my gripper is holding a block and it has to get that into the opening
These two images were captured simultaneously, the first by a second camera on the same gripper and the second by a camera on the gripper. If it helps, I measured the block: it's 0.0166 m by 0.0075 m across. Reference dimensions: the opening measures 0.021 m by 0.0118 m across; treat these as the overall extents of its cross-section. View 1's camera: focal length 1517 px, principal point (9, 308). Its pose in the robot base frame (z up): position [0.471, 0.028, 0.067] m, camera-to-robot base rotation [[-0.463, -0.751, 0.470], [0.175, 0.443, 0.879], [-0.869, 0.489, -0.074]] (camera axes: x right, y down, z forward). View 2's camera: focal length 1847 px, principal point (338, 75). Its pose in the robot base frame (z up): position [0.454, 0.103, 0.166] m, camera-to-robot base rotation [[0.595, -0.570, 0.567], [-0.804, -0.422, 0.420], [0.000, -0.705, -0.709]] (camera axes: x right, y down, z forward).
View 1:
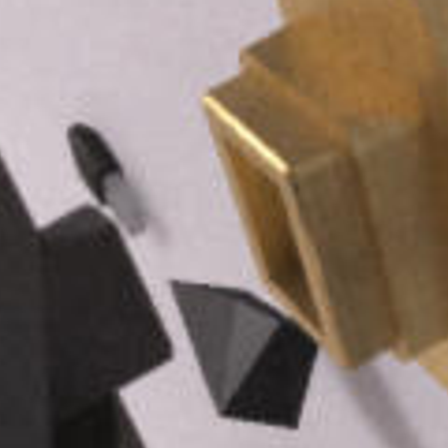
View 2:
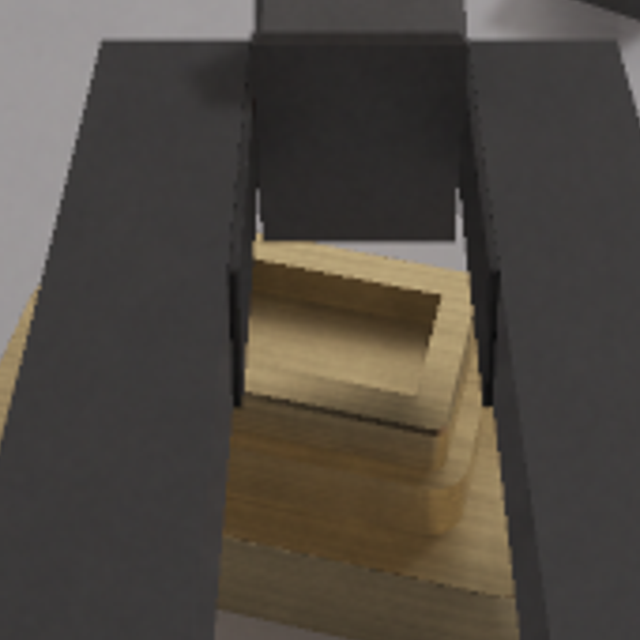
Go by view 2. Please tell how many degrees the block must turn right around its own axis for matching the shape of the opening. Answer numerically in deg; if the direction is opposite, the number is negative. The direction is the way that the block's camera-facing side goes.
-13.9

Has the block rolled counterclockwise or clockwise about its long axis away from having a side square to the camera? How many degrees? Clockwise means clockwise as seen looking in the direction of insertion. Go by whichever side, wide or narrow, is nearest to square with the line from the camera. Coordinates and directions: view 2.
0.9° counterclockwise

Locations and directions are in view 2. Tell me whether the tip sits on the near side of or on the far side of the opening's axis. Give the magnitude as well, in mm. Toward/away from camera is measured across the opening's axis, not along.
0.5 mm to the far side
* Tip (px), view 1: (135, 277)
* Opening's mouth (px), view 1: (274, 236)
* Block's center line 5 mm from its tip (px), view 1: (93, 301)
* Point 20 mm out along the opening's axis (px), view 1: (106, 331)
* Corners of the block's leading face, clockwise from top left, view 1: (97, 206), (116, 224), (174, 347), (153, 326)
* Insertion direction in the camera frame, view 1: [0.87, -0.49, 0.07]
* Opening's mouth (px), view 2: (319, 322)
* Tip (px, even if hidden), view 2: (357, 215)
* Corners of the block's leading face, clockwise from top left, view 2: (272, 189), (442, 189), (445, 241), (270, 241)
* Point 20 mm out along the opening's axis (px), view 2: (317, 179)
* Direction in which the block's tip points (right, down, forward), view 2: [0.00, 0.71, 0.71]
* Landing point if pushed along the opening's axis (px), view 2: (356, 318)
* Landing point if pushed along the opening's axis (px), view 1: (260, 207)

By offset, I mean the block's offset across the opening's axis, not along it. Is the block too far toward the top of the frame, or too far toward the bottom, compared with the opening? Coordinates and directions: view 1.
Too far toward the top

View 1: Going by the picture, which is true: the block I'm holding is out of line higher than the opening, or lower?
higher

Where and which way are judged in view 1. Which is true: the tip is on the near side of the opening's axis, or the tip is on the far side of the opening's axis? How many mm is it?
1.2 mm to the near side

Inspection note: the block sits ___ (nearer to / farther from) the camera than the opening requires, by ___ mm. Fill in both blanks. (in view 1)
Nearer to, 1.2 mm
